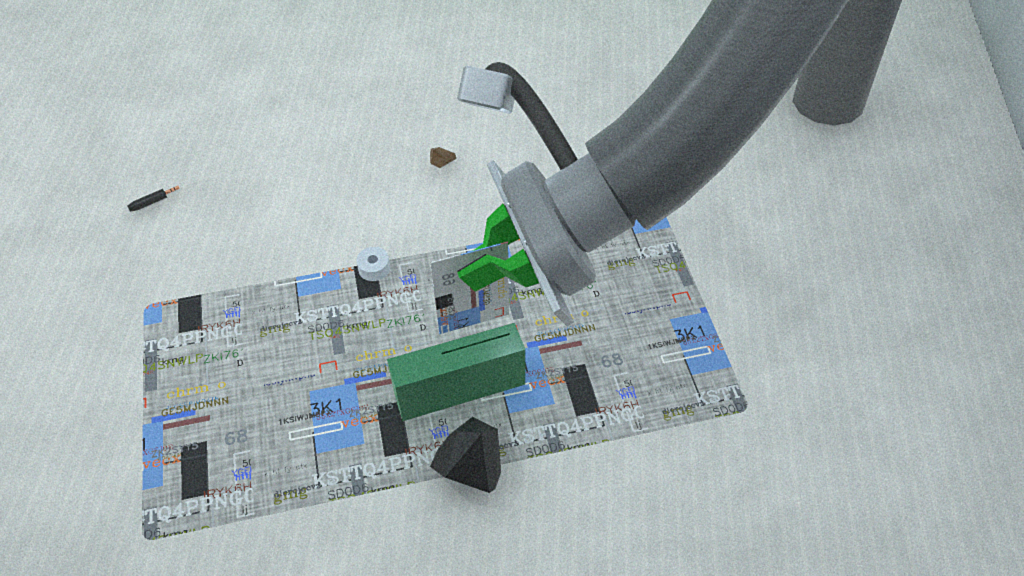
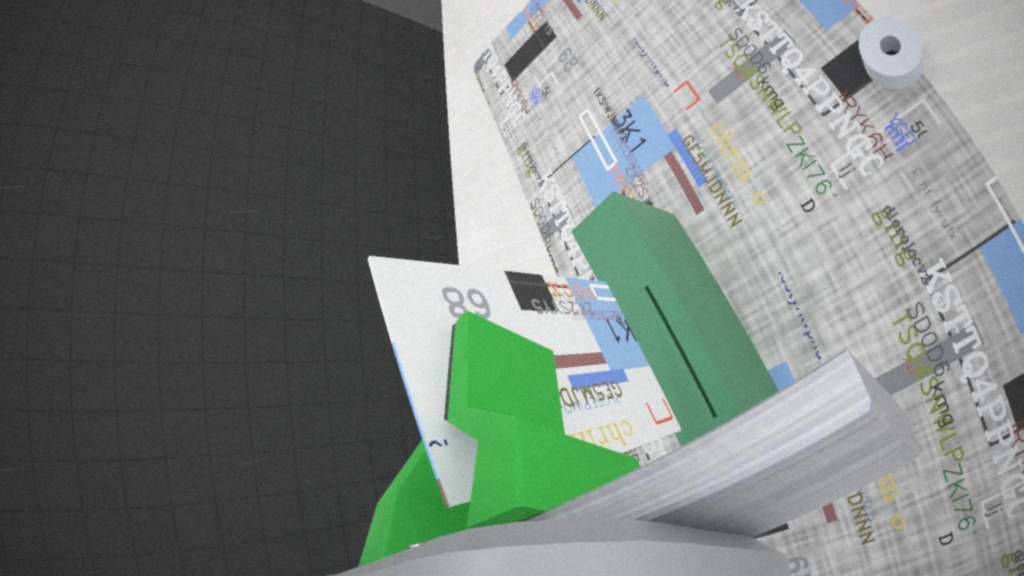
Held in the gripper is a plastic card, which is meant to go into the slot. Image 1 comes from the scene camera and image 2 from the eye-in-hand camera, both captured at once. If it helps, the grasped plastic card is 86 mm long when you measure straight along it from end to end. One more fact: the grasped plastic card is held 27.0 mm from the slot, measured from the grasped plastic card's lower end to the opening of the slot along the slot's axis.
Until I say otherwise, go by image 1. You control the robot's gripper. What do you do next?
It's lined up and straight, so slide it straight in.
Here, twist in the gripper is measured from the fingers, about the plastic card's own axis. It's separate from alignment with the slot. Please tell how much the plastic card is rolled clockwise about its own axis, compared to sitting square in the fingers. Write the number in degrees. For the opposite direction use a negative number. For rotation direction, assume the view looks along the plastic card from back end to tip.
0.0
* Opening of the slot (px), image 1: (475, 343)
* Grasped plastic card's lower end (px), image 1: (474, 324)
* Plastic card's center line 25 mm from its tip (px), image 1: (473, 304)
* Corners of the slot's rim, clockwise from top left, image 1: (442, 352), (508, 333), (508, 335), (442, 354)
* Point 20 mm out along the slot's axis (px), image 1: (474, 329)
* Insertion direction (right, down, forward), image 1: [0.01, 0.59, 0.81]
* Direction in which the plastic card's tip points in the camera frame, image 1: [0.01, 0.59, 0.81]
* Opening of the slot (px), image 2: (680, 349)
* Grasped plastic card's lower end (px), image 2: (642, 353)
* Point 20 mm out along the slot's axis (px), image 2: (653, 352)
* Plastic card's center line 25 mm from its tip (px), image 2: (595, 357)
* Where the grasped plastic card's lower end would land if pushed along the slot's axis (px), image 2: (680, 349)
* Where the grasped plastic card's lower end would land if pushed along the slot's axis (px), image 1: (475, 343)
